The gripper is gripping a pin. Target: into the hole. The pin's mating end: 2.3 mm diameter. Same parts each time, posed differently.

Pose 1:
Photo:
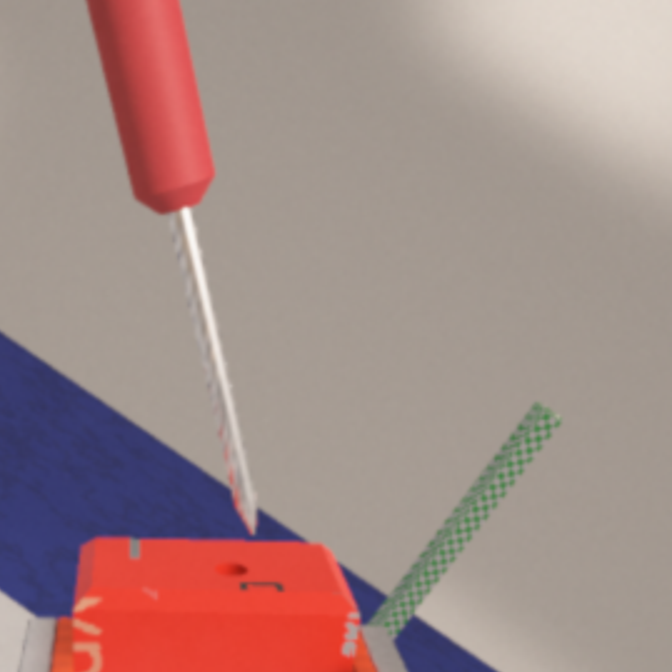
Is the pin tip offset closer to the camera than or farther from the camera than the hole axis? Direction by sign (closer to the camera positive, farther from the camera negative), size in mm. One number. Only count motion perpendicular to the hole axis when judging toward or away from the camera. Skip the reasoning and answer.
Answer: 4.0
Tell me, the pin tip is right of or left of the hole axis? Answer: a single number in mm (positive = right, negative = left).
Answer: 2.1
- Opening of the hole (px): [231, 569]
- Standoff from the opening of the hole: 5.9 mm

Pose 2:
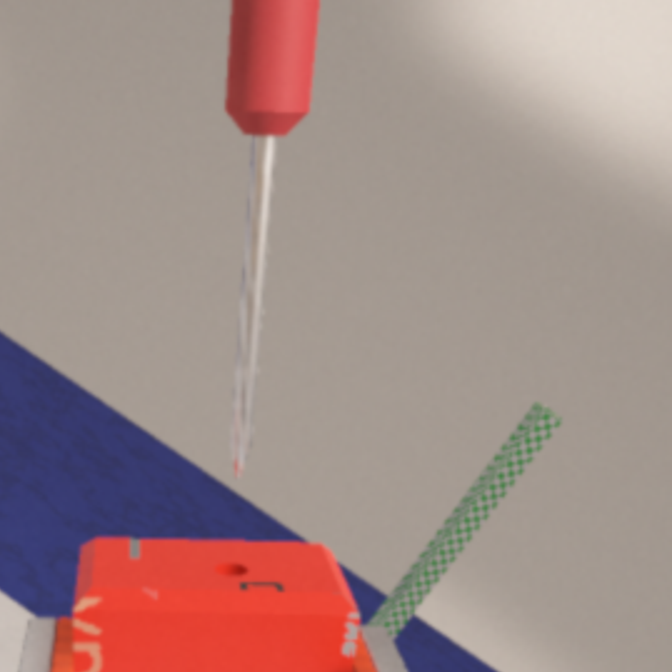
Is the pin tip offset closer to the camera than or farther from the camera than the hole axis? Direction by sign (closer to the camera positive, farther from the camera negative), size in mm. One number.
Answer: 0.0
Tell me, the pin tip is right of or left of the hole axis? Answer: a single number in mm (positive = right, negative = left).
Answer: 0.0
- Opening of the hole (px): [231, 569]
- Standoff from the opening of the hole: 10.6 mm

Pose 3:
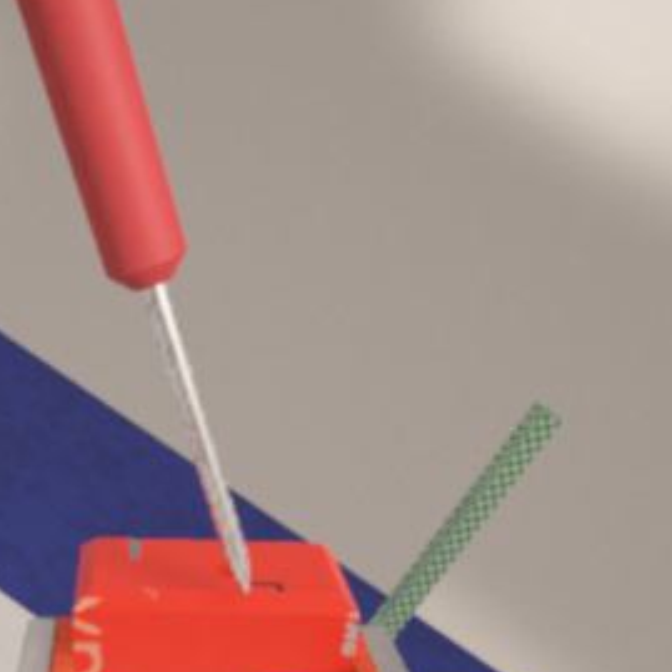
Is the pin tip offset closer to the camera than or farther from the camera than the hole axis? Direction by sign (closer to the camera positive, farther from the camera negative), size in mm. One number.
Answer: 7.6
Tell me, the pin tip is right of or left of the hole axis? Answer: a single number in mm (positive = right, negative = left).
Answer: 2.0
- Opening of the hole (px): [231, 569]
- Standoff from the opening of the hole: 0.6 mm

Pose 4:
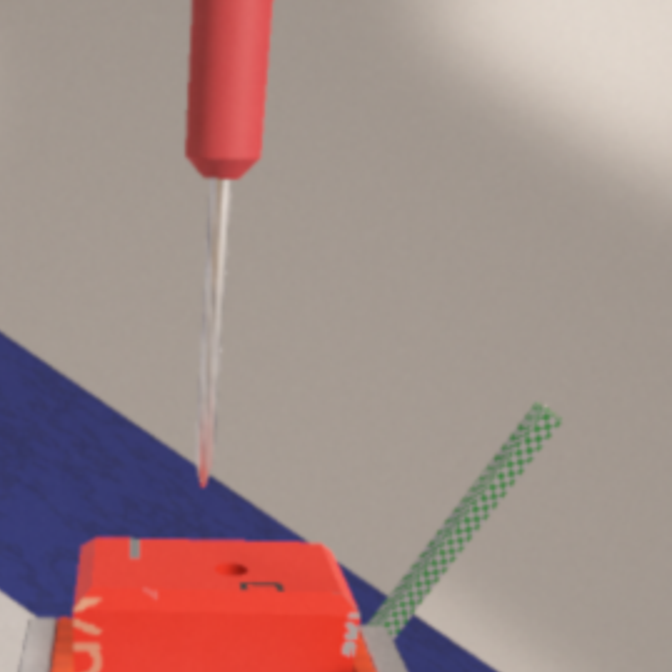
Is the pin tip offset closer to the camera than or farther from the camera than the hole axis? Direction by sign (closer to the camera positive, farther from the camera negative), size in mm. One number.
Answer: -8.6
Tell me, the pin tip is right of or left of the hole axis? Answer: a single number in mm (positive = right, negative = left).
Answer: -3.9
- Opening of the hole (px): [231, 569]
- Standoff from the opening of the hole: 6.5 mm

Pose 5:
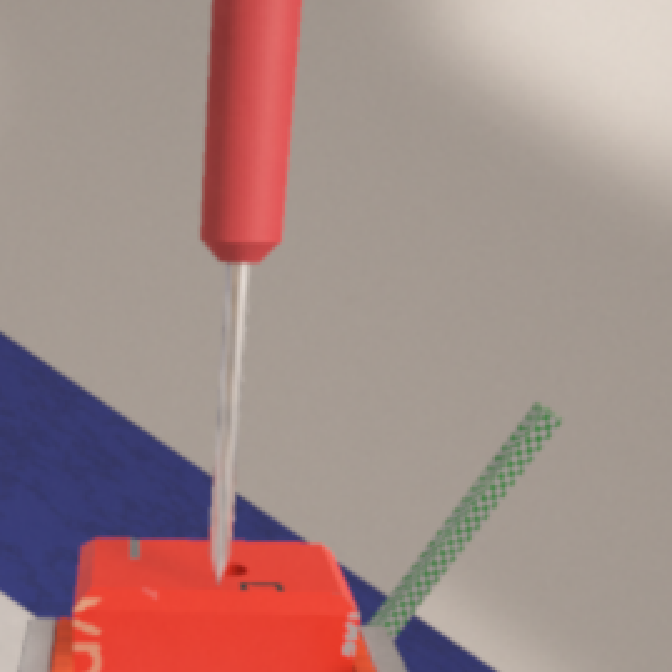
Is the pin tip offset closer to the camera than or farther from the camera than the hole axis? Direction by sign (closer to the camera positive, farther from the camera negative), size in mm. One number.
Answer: 4.8
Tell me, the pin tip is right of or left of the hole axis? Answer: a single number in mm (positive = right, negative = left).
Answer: -1.4
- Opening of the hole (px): [231, 569]
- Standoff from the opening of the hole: 0.2 mm

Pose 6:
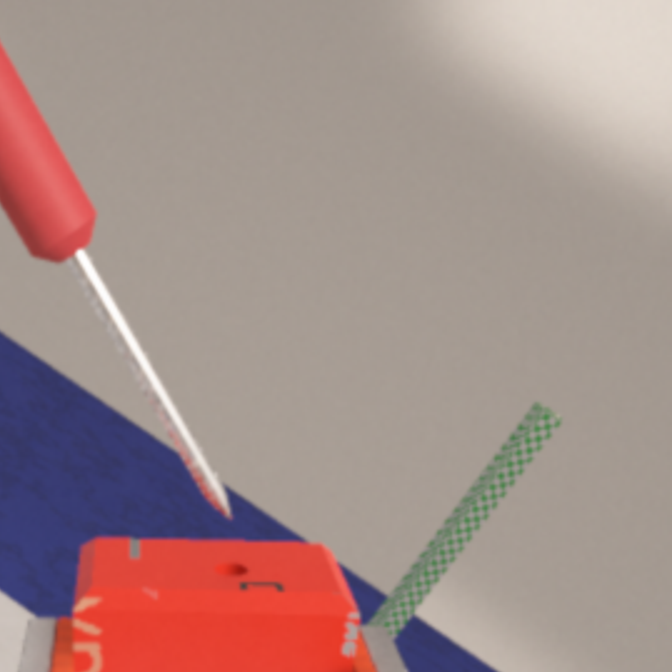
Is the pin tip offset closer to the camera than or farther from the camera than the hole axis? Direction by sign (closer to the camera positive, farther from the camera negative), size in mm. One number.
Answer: -3.1
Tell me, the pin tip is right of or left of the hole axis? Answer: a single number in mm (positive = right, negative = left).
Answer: -0.6
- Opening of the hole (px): [231, 569]
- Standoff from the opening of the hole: 4.9 mm

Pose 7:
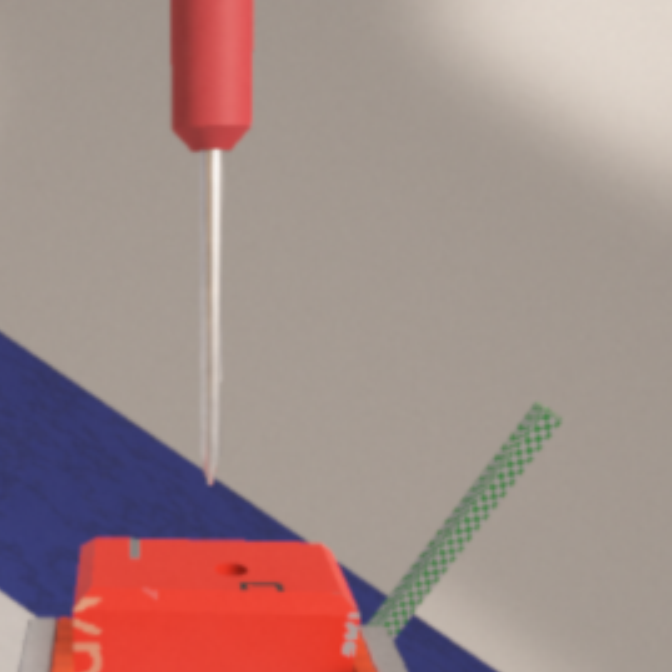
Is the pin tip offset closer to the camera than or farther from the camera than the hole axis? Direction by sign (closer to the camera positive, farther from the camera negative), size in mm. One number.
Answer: -1.4
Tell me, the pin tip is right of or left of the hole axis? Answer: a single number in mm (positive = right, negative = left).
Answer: -3.0
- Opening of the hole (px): [231, 569]
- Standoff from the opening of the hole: 9.2 mm

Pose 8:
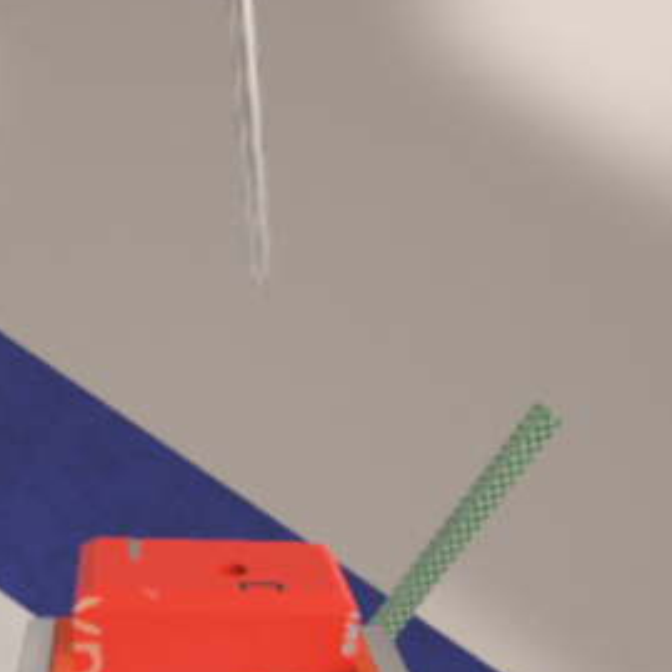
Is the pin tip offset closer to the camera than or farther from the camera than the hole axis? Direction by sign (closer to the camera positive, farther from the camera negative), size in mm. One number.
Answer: 0.2
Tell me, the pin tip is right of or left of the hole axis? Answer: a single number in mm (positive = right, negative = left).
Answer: 1.1
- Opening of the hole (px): [231, 569]
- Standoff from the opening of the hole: 28.6 mm
